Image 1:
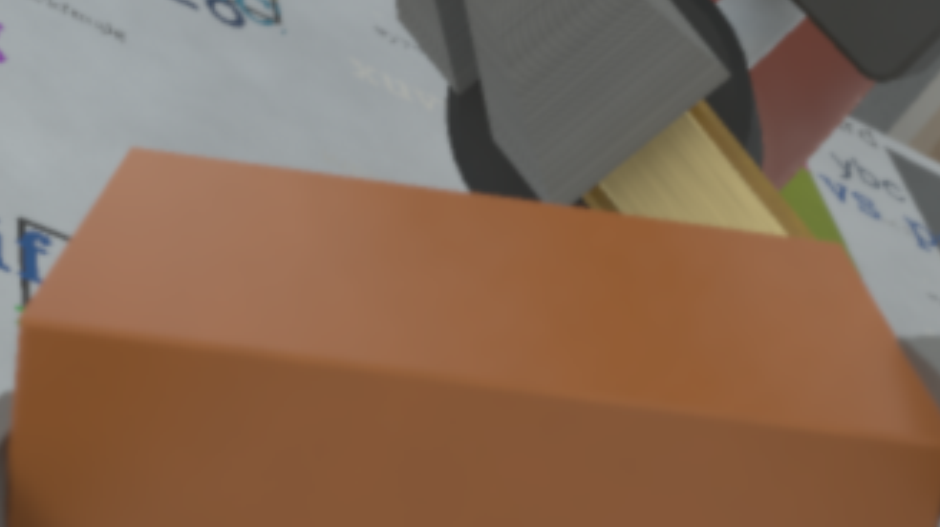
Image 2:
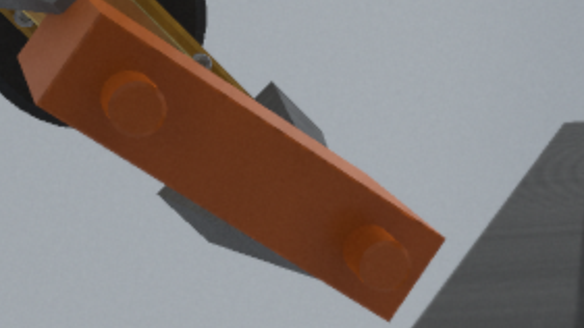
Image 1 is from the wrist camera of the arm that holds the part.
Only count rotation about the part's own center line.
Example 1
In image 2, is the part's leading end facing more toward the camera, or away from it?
Toward
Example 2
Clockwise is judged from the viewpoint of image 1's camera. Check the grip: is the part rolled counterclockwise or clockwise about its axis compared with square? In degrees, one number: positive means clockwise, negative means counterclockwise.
11
